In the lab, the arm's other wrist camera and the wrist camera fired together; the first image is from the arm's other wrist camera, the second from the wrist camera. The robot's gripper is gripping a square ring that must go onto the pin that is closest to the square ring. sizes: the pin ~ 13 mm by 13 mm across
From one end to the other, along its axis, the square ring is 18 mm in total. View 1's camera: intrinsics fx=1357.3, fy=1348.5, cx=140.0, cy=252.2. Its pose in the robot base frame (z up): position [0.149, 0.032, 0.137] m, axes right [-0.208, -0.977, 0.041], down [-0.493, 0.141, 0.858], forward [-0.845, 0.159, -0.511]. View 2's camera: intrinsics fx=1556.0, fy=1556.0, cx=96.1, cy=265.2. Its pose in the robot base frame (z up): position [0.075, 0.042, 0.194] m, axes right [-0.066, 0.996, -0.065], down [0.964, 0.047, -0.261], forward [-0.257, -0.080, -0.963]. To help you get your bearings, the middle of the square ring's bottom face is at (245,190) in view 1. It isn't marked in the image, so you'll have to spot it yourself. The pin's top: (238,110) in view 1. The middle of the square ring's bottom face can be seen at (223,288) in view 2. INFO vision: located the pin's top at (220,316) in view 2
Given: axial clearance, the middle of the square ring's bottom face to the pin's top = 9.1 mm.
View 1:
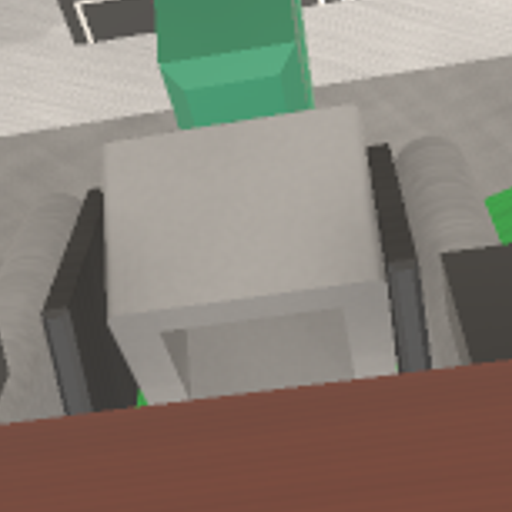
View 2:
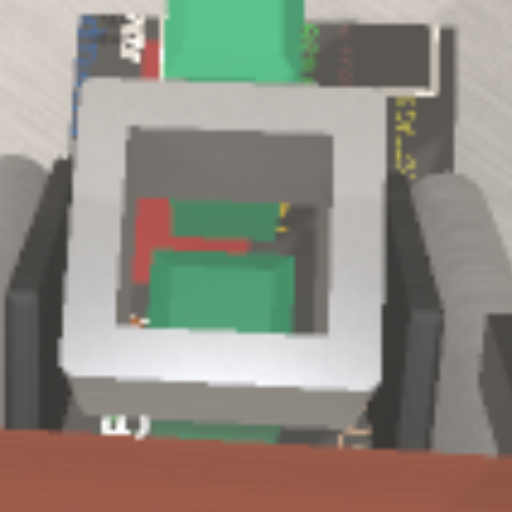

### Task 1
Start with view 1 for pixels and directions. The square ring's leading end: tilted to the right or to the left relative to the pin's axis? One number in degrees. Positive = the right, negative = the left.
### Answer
0
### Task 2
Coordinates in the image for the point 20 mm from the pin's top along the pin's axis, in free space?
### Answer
(256,290)
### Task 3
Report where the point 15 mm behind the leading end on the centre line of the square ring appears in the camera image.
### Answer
(259,332)
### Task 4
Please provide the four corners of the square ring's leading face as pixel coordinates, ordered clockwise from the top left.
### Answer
(98,141), (358,99), (375,234), (151,266)
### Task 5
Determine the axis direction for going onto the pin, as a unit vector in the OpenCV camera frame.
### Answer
[-0.04, -0.86, 0.51]
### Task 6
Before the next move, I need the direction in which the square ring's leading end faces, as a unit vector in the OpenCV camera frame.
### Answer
[-0.04, -0.86, 0.51]
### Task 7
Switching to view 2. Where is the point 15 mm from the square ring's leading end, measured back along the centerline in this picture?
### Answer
(225,238)
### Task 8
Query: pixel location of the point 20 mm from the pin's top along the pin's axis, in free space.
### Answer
(223,256)
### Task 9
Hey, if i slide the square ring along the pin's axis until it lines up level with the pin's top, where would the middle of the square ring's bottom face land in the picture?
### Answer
(221,313)
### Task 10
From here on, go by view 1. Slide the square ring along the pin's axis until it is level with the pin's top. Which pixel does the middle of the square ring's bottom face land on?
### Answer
(237,112)
